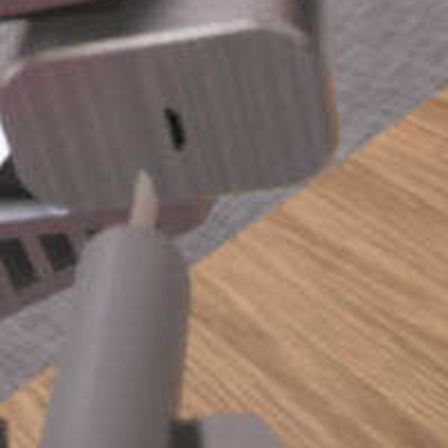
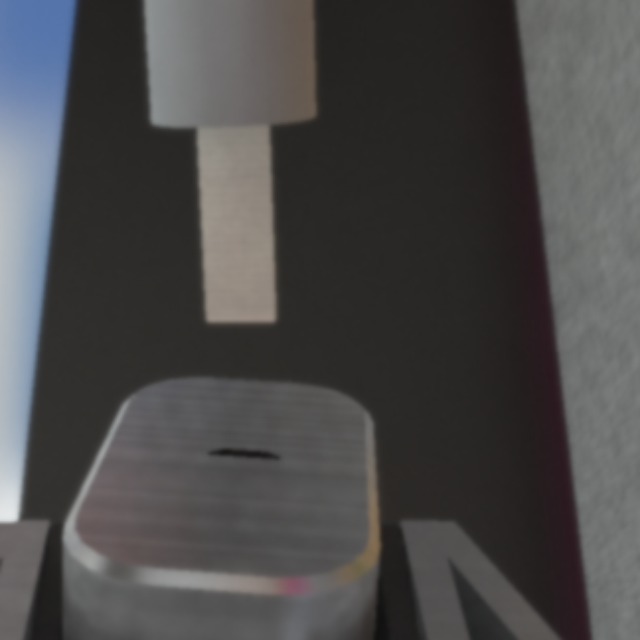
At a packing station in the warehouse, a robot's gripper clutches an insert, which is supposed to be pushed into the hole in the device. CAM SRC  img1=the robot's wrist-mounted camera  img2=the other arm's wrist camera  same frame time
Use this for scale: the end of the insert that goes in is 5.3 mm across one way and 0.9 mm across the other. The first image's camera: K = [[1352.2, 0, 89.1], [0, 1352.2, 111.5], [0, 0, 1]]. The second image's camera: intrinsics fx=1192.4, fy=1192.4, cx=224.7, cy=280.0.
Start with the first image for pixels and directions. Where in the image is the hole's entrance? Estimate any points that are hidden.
(176, 128)
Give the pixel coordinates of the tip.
(149, 190)
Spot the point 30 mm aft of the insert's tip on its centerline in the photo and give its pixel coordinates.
(119, 381)
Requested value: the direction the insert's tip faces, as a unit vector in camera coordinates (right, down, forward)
[0.12, -0.48, 0.87]
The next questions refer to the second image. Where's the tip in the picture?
(241, 320)
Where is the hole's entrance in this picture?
(244, 453)
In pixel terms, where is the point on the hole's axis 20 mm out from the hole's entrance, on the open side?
(254, 209)
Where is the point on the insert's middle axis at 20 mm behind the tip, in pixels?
(230, 53)
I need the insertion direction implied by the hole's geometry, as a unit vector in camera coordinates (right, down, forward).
[-0.03, 0.96, 0.27]
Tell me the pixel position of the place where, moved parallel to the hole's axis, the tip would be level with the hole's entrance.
(236, 461)
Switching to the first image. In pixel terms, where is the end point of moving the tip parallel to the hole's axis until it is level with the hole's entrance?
(159, 126)
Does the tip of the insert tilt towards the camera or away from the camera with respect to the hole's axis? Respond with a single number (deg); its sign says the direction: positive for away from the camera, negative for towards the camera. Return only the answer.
5
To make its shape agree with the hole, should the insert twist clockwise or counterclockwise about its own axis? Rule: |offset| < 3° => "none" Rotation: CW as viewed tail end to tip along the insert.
none
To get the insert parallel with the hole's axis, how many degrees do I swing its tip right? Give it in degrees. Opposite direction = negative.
0
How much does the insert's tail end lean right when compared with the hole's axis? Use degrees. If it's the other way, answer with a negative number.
0
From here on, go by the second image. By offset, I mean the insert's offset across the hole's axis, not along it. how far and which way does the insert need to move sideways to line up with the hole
0.7 mm right
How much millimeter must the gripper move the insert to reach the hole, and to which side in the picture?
0.7 mm to the right
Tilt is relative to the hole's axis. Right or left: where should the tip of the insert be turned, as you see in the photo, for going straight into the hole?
left
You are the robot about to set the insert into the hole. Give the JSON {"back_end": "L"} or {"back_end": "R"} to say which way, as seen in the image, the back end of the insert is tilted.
{"back_end": "L"}
